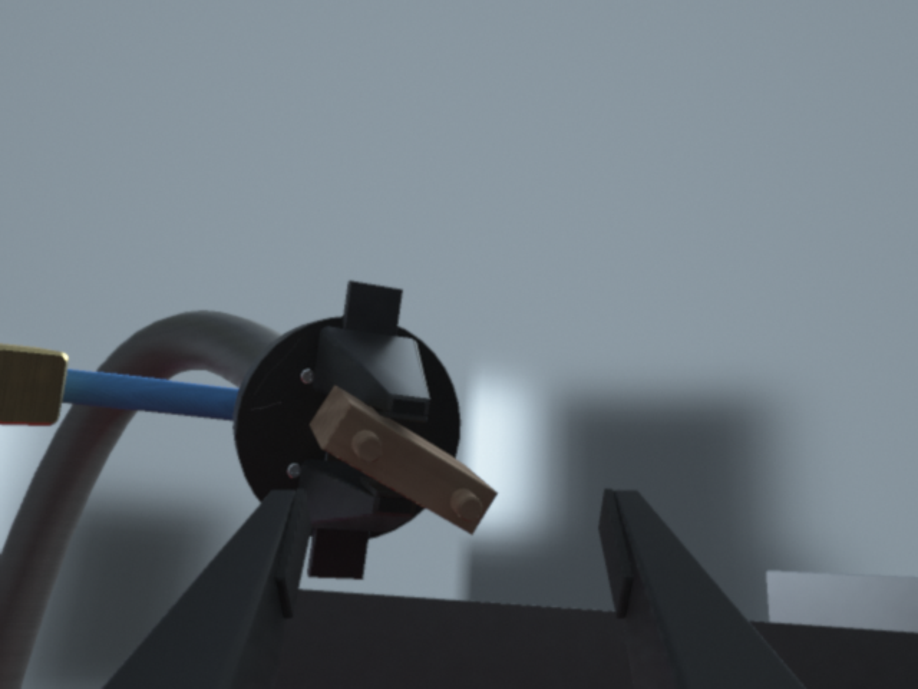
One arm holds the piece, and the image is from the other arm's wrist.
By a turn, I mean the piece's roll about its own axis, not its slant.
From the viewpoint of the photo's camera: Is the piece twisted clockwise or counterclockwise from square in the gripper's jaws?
Clockwise
